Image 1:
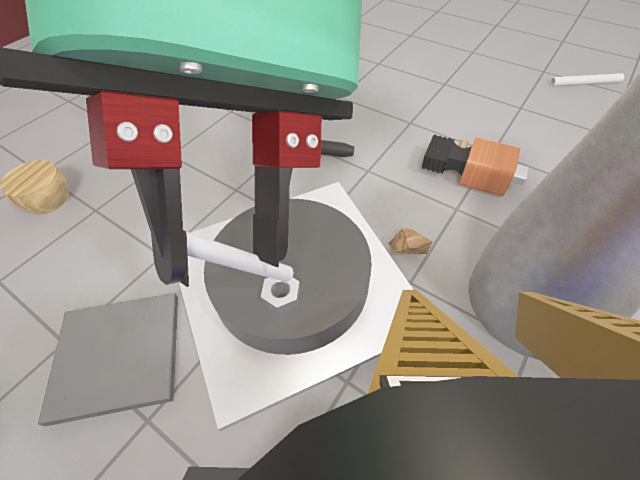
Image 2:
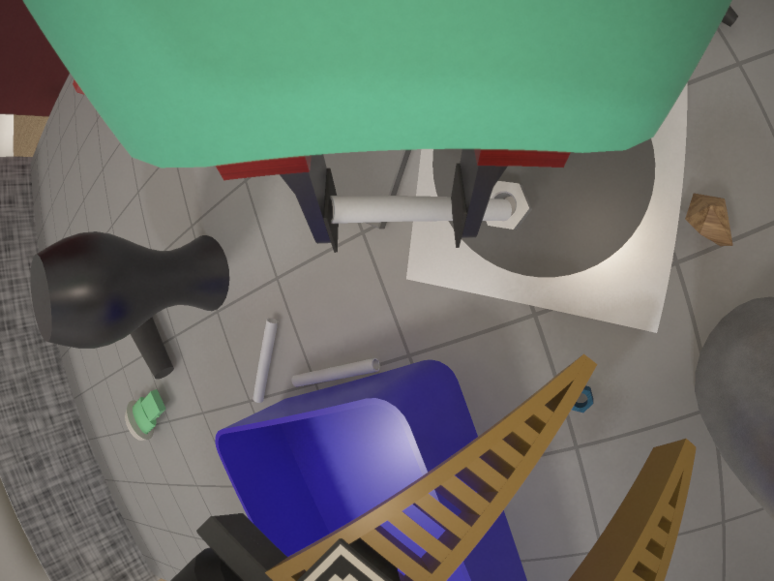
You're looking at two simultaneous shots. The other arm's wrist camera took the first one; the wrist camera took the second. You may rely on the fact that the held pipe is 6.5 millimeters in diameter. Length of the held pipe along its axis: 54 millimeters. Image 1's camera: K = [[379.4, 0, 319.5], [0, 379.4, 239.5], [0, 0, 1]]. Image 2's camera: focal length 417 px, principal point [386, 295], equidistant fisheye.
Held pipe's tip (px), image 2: [504, 210]

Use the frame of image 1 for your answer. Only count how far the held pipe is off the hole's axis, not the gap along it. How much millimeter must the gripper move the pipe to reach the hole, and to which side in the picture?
4 mm to the left

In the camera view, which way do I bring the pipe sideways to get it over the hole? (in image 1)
To the left

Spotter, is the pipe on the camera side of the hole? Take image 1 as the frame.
Yes

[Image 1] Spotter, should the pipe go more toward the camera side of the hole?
No
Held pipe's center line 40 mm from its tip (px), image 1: [214, 252]
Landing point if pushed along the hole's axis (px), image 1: [289, 289]

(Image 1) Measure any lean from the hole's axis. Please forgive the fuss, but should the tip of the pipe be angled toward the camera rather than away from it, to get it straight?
Yes

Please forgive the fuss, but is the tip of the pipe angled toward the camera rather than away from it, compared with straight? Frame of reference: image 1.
No

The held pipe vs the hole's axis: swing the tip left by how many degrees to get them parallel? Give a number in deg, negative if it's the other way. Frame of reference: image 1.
31

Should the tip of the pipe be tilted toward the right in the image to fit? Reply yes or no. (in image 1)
no
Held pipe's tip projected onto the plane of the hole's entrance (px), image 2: [512, 212]
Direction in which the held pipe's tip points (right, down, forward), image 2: [0.89, -0.10, 0.45]
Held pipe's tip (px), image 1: [286, 273]
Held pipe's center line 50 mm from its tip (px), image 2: [345, 209]
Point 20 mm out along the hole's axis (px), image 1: [274, 263]
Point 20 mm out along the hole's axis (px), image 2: [487, 200]
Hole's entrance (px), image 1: [280, 289]
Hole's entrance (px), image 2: [503, 204]
